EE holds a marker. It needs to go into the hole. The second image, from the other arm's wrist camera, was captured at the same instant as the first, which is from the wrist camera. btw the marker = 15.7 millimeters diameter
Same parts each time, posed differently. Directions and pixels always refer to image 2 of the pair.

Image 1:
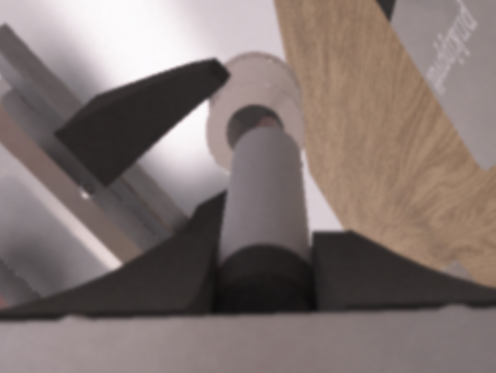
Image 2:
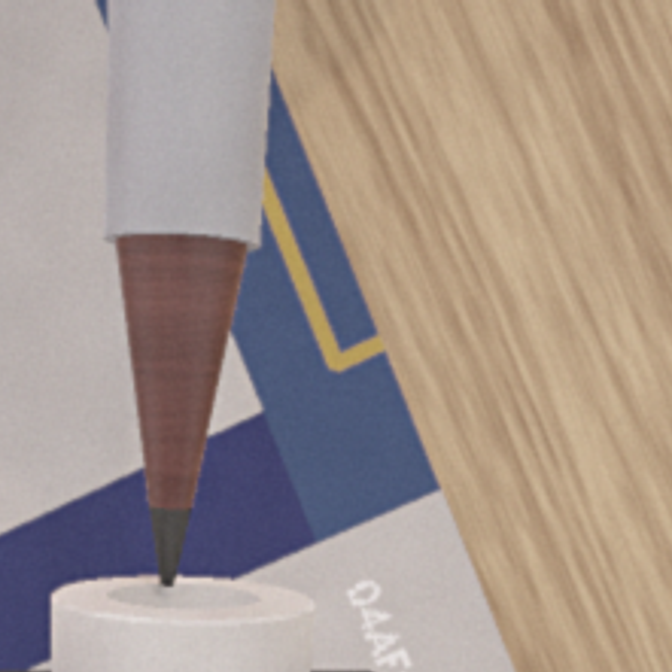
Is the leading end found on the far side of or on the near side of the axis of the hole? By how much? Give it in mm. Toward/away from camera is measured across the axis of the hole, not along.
Far side, 5.9 mm
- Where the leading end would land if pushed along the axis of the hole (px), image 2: (167, 586)
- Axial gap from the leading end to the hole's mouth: 0.2 mm

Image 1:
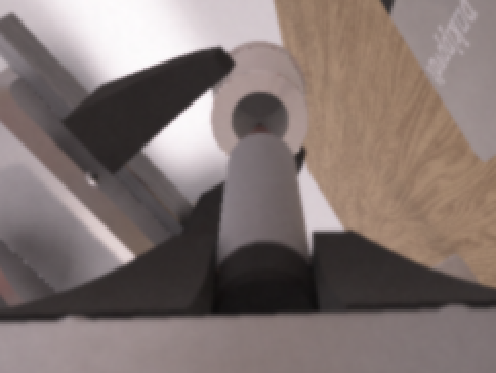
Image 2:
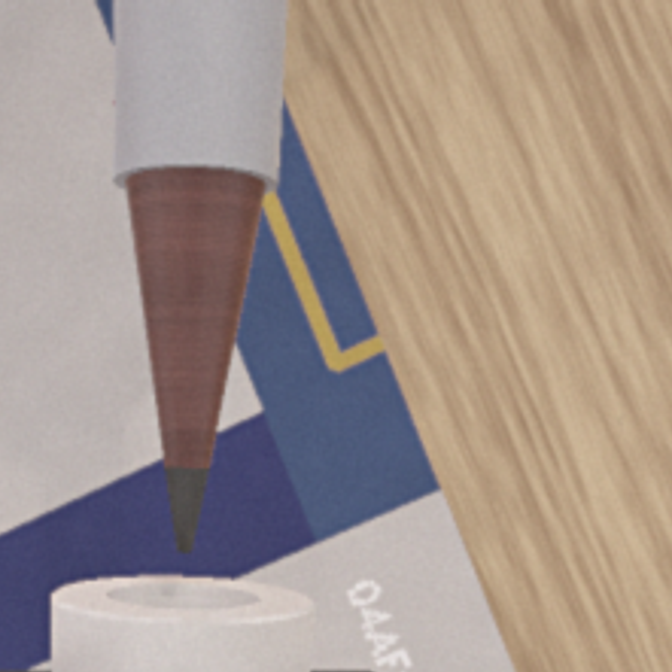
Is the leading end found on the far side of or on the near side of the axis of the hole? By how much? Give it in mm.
0.0 mm
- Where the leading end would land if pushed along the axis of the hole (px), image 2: (183, 595)
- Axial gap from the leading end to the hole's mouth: 4.7 mm

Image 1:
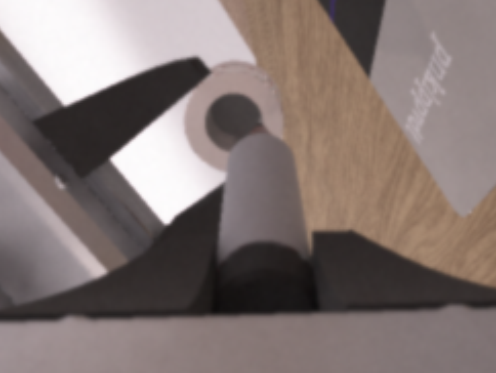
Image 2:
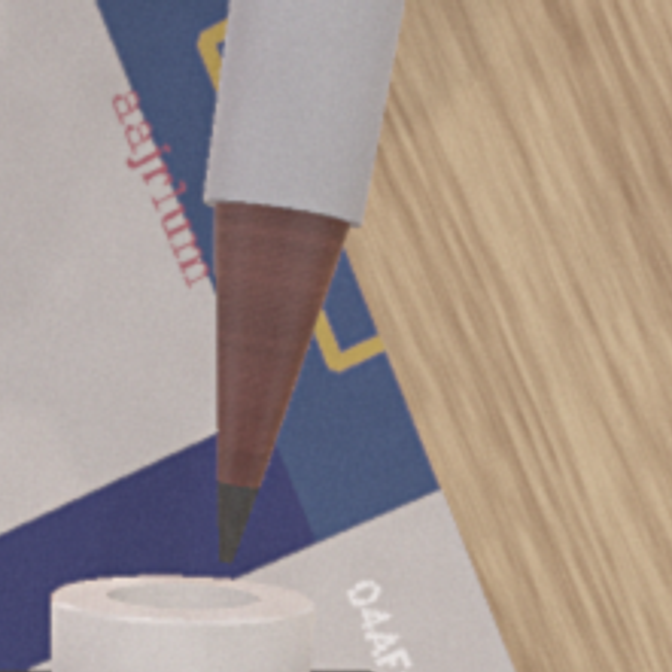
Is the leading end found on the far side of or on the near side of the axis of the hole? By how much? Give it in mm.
Far side, 5.7 mm
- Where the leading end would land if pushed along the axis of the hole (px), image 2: (224, 588)
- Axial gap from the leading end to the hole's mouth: 3.1 mm
